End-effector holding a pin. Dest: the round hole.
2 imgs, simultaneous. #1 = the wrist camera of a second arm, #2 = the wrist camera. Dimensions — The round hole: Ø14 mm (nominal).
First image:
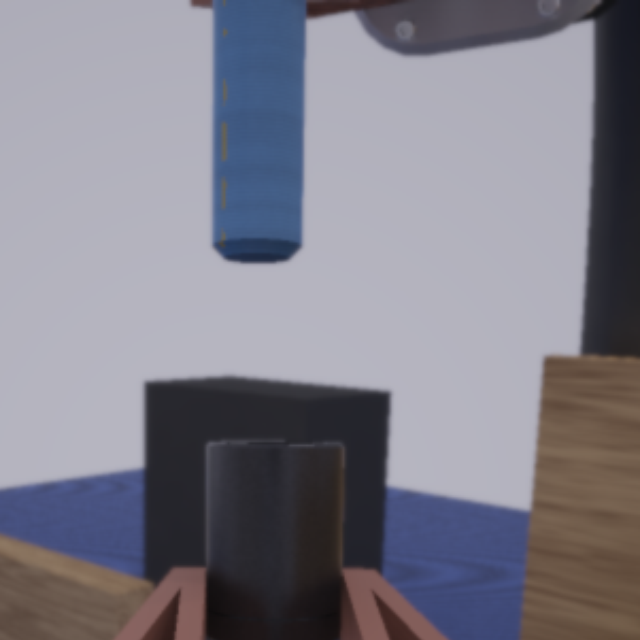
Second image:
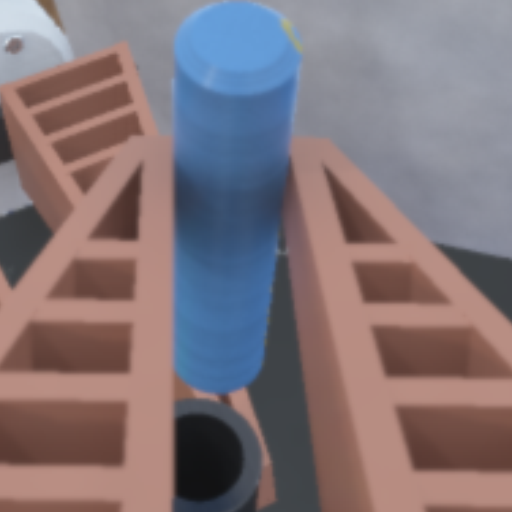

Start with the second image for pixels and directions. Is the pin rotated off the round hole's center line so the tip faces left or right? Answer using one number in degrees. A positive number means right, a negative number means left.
0

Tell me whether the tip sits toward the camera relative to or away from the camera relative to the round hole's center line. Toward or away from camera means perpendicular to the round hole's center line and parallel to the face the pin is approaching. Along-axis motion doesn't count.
Away

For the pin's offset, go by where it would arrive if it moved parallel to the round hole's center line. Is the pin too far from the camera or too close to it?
Too far from the camera, by 2.8 mm.

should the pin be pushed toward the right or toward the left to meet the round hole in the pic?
toward the left

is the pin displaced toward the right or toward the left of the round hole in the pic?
toward the right

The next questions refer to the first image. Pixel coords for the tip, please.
(256, 258)

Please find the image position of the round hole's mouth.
(275, 443)

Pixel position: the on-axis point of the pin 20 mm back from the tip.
(258, 108)

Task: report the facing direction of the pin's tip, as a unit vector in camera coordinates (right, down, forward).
[-0.01, 1.00, 0.09]

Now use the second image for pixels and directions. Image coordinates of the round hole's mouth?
(197, 456)

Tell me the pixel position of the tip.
(216, 357)

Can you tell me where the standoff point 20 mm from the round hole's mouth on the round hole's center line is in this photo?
(200, 393)

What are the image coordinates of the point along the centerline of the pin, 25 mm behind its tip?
(223, 256)

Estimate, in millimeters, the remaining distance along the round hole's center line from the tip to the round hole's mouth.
25.3 mm

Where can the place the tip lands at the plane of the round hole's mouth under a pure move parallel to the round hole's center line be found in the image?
(210, 439)

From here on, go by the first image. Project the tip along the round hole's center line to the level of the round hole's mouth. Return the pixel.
(254, 443)

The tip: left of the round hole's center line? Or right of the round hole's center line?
Left

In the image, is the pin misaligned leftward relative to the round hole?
Yes
